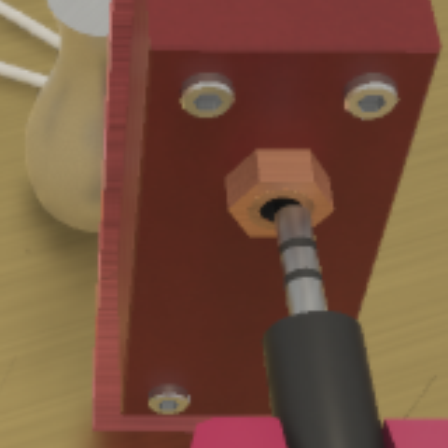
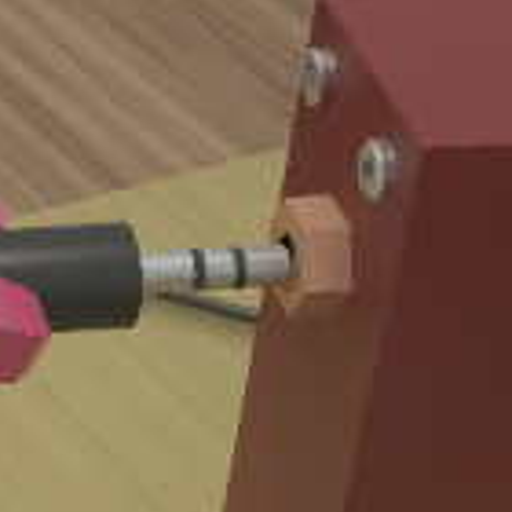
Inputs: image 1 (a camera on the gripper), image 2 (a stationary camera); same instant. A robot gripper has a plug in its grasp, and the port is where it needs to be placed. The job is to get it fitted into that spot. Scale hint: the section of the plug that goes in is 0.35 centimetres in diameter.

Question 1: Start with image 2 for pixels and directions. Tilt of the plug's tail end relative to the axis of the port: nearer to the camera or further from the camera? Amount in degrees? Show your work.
If it were straight, the plug would be seen about 71° from end-on
It's seen about 70° from end-on
Its tail end leans 71 - 70 = 1° nearer to the camera, so its tip points further from the camera
Answer: 1° nearer

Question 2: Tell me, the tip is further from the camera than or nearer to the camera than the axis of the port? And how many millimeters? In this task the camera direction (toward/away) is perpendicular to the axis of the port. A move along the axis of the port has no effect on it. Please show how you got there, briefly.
Image 2: tip at (288, 264), port at (287, 257)
Image 1: tip at (291, 211), port at (281, 210)
Let g be the gap along the axis, d the offset away from image 2's camera, and s the offset downward in image 2
s ≈ 0.6 mm
In image 2 it looks -0.1 mm out along the axis: 0.95 g + 0.33 d = -0.1
In image 1 it looks 1.0 mm across the axis (right is positive): -0.91 d + 0.4 s = 1.0
Solving: g = 0.2 mm, d = -0.8 mm
Answer: 0.8 mm nearer
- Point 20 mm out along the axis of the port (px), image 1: (304, 394)
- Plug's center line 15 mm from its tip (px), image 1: (313, 347)
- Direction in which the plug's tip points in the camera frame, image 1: [-0.03, -0.76, 0.65]
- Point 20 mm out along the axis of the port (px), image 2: (54, 267)
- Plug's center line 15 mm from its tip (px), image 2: (114, 275)
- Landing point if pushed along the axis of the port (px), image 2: (290, 264)
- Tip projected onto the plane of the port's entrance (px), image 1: (291, 210)
